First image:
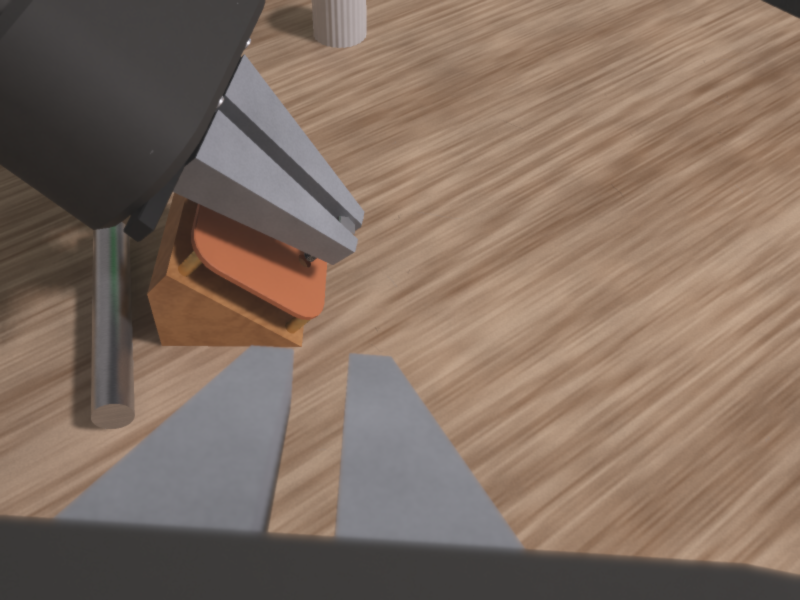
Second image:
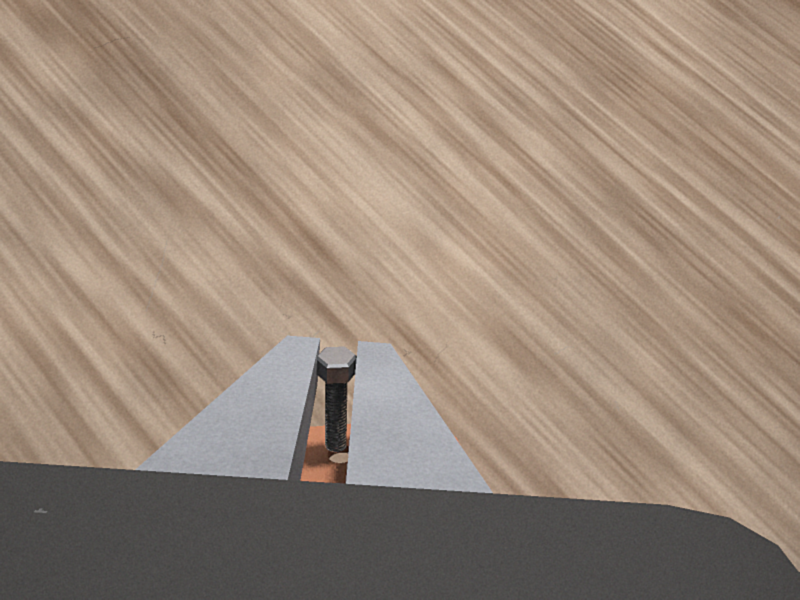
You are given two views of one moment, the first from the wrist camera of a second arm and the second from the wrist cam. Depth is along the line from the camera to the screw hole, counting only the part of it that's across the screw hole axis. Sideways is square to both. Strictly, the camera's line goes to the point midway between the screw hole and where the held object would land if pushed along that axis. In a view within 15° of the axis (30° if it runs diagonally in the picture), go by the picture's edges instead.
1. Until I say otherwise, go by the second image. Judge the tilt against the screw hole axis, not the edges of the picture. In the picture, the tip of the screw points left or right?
left

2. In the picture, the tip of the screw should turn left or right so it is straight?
right

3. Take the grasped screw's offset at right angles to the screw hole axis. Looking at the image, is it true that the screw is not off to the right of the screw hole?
Yes

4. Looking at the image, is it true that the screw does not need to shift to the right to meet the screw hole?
No
